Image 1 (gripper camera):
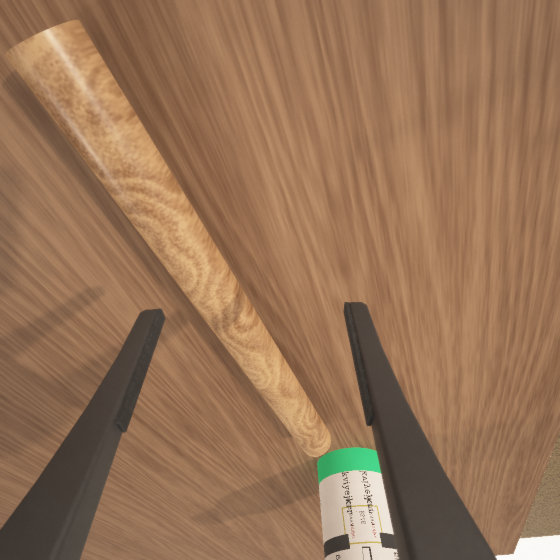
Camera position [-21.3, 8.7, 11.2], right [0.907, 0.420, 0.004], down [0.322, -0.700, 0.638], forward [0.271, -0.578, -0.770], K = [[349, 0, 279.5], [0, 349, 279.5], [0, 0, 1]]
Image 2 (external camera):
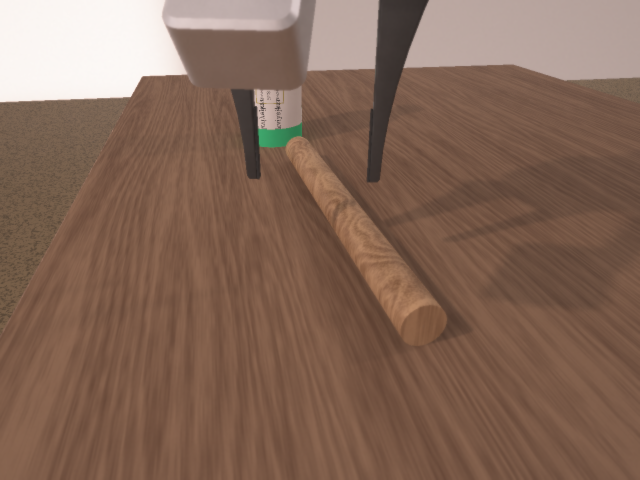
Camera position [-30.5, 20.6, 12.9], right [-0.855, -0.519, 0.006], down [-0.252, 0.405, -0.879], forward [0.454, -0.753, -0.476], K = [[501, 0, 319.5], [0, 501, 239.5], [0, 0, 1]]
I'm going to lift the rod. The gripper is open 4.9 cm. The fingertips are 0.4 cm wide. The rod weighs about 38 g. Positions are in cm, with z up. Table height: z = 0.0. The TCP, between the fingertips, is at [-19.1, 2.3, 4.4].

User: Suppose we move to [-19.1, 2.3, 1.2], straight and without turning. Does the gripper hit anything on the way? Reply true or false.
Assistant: true

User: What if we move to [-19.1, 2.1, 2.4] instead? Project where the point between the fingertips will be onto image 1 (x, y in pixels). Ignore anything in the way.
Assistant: [254, 269]

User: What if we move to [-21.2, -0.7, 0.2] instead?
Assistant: [183, 268]

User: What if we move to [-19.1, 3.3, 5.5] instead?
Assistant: [266, 319]

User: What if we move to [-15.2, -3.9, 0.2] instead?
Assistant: [284, 355]

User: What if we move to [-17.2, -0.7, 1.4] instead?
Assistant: [273, 319]

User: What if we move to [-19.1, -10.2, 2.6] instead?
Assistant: [164, 442]
